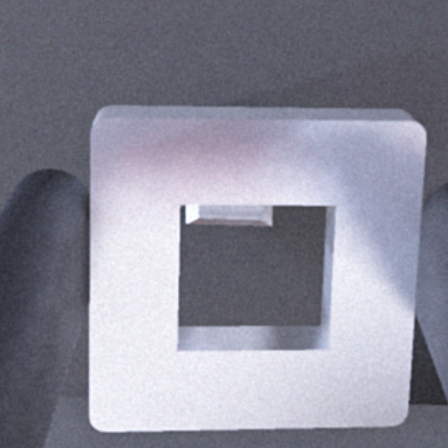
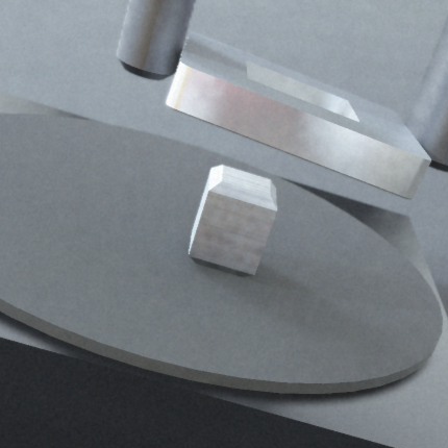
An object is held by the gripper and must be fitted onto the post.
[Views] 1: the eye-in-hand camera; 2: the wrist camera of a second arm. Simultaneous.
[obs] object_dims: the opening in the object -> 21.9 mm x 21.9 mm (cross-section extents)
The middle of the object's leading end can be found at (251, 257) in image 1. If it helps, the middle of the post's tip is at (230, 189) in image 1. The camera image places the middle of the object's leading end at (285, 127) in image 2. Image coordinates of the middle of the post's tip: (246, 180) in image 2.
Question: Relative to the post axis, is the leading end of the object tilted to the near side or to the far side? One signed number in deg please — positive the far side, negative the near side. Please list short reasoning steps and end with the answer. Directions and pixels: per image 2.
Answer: If it were straight, the object would be seen about 76° from end-on
It's seen about 80° from end-on
Its rear end leans 80 - 76 = 4° to the far side, so its leading end points to the near side
So: -4
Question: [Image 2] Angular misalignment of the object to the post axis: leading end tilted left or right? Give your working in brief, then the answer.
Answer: Leading end at (285, 127)
10 mm back along its center line: (305, 77)
If it were straight, that would be at (302, 76)
The difference has a component of 3.1 px right
At about 5.31 px/mm, that's 3.1 / 5.31 = 0.6 mm
Its rear end leans asin(0.6 / 10) = 3° that way, so its leading end points left
So: Left
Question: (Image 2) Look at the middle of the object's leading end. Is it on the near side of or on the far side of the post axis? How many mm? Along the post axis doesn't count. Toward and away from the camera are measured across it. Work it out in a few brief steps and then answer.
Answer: Image 2: leading end at (285, 127), post at (246, 180)
Image 1: leading end at (251, 257), post at (230, 189)
Let g be the gap along the axis, d the offset away from image 2's camera, and s the offset to the right in image 2
s ≈ 4.1 mm
In image 2 it looks 11.7 mm out along the axis: 0.96 g + 0.3 d = 11.7
In image 1 it looks 10.1 mm out along the axis: 0.38 g - 0.92 d + 0.1 s = 10.1
Solving: g = 13.7 mm, d = -4.9 mm
So: 4.9 mm to the near side
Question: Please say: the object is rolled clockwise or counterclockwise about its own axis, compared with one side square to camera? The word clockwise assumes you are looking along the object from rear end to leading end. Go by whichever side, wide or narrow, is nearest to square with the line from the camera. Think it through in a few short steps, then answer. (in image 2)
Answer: Across its leading end, its midline runs from (172, 83) to (395, 170)
Square to the camera, that would run from (173, 81) to (396, 173)
So it's rolled about 7° counterclockwise
So: Counterclockwise
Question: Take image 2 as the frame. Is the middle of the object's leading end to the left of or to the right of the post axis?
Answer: Right
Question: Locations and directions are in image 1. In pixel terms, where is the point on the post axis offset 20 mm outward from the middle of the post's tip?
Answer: (228, 243)
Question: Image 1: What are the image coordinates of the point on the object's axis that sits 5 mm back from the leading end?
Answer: (254, 271)
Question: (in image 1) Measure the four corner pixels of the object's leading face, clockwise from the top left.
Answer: (95, 104), (413, 108), (394, 398), (94, 402)
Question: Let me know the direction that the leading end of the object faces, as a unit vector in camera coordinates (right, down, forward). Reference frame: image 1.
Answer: [-0.08, -0.17, 0.98]
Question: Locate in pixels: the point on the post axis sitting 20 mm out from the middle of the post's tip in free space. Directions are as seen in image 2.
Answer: (277, 84)
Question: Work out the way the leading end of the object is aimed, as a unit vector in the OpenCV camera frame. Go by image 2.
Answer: [-0.35, 0.83, 0.43]
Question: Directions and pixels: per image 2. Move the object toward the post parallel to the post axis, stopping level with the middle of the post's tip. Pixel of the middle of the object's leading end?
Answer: (263, 193)
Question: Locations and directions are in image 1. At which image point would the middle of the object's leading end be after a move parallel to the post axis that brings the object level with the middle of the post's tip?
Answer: (250, 219)
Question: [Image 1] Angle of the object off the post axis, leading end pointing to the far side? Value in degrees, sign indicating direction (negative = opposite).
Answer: 4
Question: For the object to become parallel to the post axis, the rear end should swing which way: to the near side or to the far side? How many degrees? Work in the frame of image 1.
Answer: 4° to the far side
